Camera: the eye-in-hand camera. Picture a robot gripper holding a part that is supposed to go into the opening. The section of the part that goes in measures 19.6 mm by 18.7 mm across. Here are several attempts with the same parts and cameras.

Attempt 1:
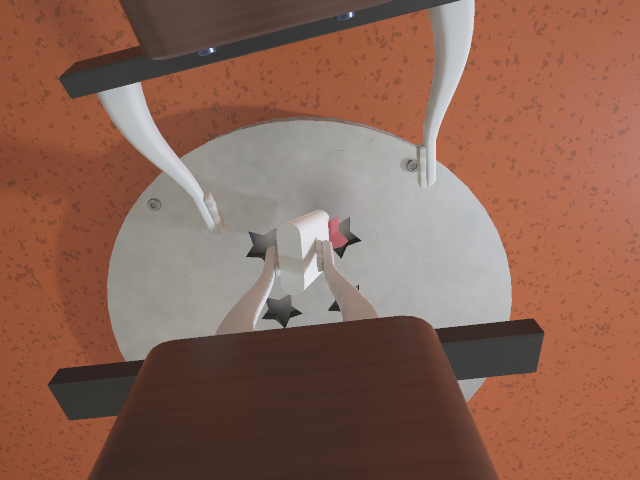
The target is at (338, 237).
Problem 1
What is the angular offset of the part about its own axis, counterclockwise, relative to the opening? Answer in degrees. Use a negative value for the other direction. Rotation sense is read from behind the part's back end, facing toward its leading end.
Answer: -3
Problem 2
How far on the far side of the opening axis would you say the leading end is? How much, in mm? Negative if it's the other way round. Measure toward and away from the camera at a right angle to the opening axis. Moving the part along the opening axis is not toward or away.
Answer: -8.1
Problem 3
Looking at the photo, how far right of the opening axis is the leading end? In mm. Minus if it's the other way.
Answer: -5.0
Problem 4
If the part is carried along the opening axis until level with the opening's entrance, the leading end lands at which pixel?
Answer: (327, 222)

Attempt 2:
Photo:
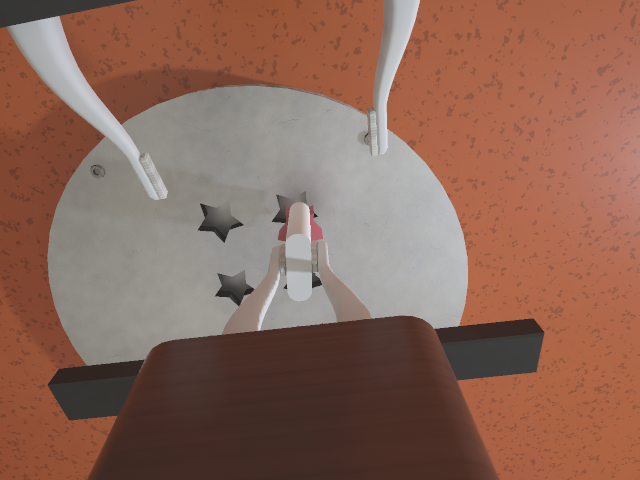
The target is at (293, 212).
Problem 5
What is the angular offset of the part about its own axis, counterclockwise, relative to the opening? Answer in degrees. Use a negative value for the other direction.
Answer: -6
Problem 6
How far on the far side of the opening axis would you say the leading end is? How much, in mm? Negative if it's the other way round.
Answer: 0.4
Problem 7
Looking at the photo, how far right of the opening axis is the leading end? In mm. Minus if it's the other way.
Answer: 3.4
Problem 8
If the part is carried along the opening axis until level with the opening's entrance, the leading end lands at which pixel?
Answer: (300, 213)

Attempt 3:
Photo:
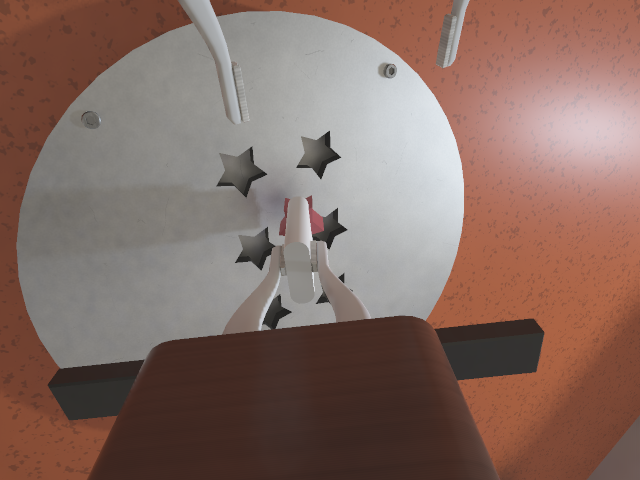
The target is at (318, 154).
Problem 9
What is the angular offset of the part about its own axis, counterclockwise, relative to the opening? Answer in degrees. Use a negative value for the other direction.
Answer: -1
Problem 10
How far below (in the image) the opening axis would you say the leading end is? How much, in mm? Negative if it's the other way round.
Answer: 23.7
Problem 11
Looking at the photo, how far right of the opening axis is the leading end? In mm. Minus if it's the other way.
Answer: -12.6
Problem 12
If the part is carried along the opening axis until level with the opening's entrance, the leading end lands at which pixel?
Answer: (294, 206)

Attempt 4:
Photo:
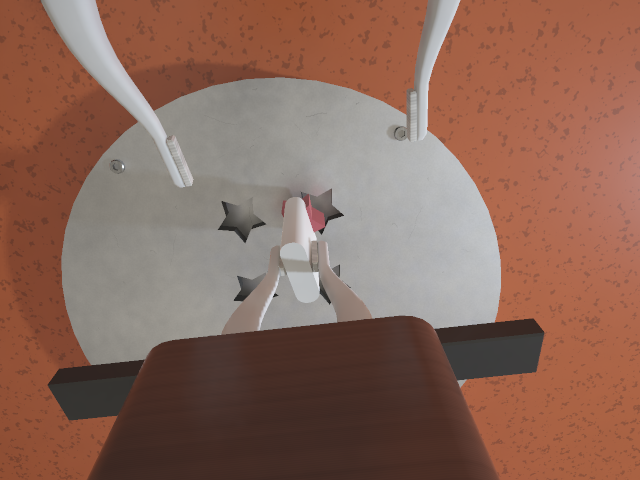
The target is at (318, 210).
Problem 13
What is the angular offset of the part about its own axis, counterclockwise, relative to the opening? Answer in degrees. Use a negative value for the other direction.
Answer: 10
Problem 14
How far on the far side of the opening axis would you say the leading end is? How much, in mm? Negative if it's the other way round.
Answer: -0.1
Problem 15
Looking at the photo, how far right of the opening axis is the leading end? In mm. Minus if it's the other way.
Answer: -8.0
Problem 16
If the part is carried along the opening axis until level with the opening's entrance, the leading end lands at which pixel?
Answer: (301, 210)

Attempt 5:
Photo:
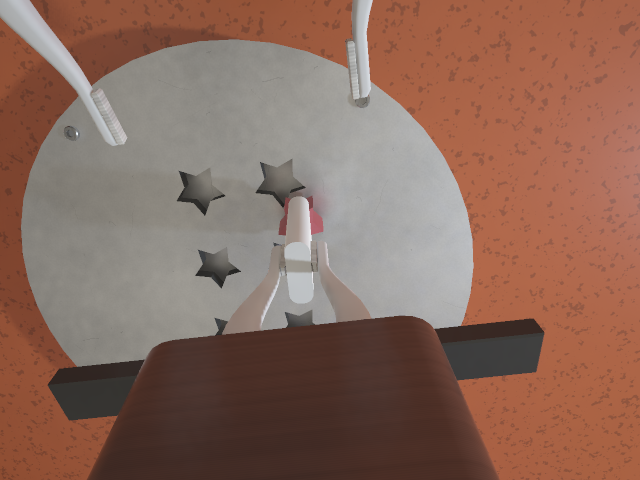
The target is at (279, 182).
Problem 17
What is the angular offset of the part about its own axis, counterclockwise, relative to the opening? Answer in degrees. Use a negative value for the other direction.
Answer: -3
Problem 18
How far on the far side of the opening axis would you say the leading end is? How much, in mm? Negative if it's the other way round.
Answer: 9.8
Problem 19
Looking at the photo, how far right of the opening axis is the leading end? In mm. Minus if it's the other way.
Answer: 13.5
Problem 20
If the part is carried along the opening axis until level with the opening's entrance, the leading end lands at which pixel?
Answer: (300, 211)

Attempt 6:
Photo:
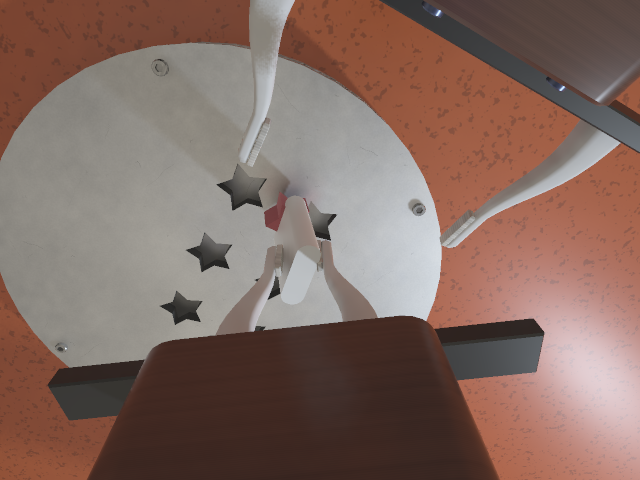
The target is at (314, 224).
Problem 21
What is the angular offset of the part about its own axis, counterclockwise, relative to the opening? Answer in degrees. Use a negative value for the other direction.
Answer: 10
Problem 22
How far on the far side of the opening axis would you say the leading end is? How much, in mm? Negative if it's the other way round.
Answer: -9.4
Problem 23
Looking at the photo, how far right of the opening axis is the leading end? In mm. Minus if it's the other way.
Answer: -12.9
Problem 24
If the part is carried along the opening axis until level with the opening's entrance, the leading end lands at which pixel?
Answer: (287, 205)

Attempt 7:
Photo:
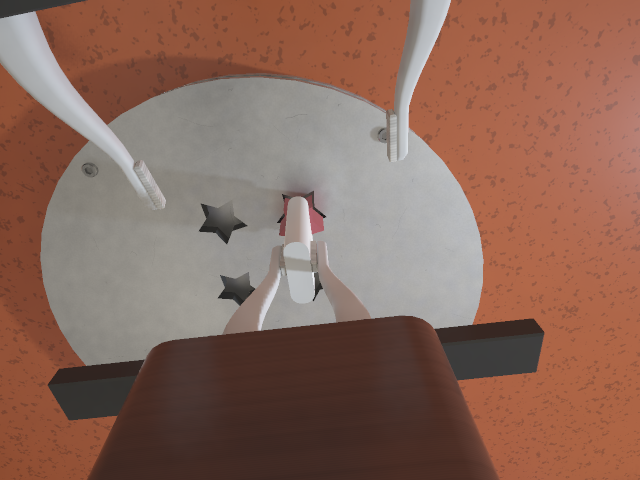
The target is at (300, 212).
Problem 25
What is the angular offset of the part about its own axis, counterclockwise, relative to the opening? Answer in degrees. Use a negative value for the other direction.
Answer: 0
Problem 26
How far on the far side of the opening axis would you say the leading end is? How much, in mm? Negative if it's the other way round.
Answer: 0.0
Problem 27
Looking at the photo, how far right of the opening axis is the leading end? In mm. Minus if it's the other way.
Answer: 0.0
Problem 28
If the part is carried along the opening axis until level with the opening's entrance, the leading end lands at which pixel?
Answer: (300, 212)

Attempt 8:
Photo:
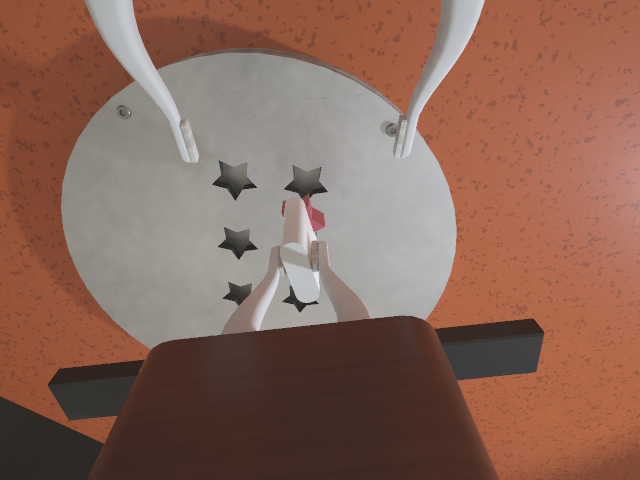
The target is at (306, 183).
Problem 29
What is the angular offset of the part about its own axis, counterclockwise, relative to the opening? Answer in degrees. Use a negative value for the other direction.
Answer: 20
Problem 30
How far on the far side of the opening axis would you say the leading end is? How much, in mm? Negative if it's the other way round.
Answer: 1.9
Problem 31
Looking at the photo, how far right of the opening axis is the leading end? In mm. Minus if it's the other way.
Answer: -1.0
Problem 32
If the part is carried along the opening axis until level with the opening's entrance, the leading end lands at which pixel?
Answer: (304, 187)
